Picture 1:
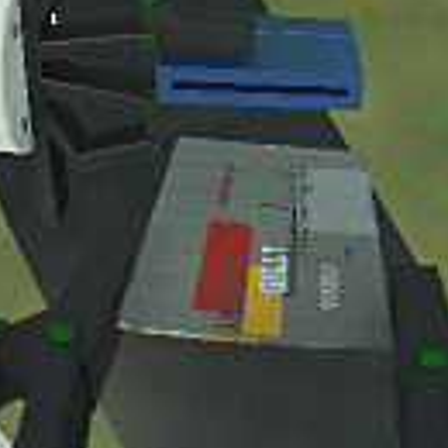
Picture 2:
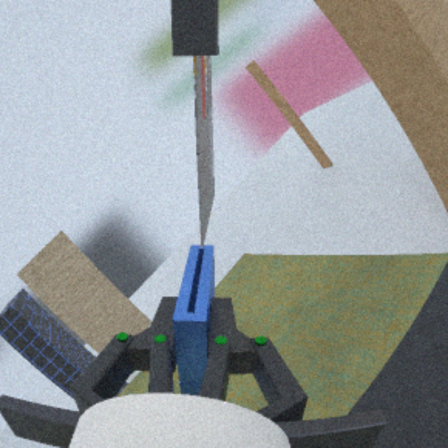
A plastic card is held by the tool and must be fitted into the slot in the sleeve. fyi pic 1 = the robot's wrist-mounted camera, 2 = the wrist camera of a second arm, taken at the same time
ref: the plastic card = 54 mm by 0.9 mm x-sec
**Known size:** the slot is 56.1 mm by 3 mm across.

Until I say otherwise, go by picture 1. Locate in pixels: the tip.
(272, 146)
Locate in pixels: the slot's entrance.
(259, 88)
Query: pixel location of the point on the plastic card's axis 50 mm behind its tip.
(263, 241)
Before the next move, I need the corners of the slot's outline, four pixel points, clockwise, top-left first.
(171, 80), (348, 87), (347, 96), (172, 89)
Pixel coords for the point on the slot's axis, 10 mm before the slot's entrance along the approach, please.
(259, 101)
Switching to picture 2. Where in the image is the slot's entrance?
(196, 276)
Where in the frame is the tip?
(209, 216)
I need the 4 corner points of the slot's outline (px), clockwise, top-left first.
(198, 248), (204, 248), (194, 313), (186, 312)
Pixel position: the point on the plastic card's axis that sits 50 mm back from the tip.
(204, 99)
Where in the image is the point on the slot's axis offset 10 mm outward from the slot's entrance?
(196, 257)
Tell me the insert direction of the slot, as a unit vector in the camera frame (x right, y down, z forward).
[0.00, 0.96, 0.28]
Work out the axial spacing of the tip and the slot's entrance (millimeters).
27.8 mm
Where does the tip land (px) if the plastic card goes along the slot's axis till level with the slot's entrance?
(210, 272)
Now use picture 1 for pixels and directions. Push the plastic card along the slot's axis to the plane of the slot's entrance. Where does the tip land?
(271, 105)
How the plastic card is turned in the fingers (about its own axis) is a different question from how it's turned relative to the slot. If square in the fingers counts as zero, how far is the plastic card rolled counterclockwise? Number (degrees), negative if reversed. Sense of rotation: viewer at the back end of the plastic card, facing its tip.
-3.4
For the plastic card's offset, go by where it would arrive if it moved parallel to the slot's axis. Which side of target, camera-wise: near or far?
Far.
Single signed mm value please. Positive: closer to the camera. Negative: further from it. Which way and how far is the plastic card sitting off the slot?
-5.9
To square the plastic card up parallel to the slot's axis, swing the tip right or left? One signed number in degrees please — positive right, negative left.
-2.7
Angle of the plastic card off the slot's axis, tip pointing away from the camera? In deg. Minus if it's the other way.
+1.2
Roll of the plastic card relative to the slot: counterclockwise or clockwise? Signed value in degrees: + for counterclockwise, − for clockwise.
-1.8
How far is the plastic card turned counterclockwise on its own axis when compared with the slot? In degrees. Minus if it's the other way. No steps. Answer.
-1.8
